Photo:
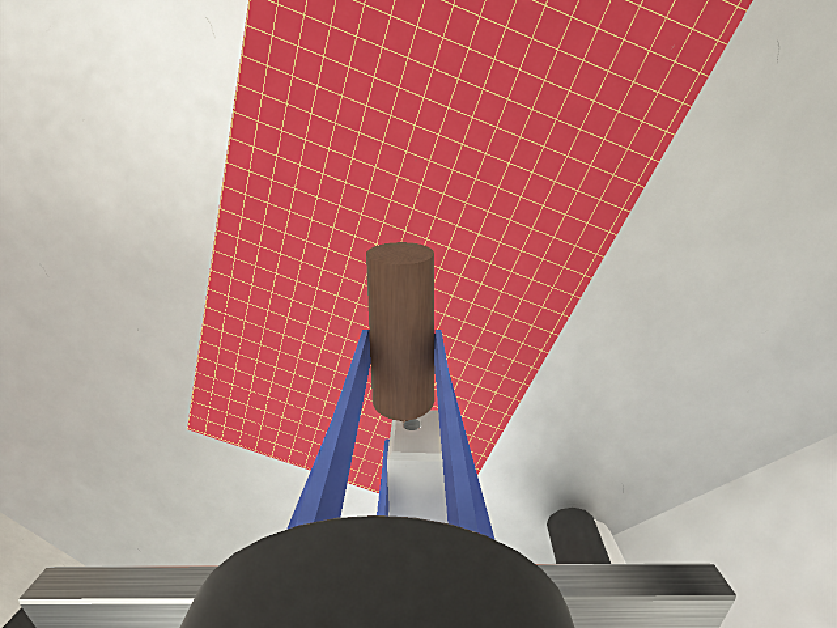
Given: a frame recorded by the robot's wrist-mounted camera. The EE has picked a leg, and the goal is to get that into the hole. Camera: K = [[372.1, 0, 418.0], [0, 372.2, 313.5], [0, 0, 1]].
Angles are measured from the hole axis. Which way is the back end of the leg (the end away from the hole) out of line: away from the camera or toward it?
Toward it
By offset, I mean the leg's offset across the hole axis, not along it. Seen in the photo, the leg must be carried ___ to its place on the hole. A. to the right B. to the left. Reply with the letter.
A
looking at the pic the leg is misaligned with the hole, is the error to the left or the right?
to the left
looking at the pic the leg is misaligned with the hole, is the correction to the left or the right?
to the right
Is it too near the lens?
Yes
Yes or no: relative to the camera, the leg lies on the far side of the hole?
No
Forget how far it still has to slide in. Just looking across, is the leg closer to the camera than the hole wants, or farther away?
closer
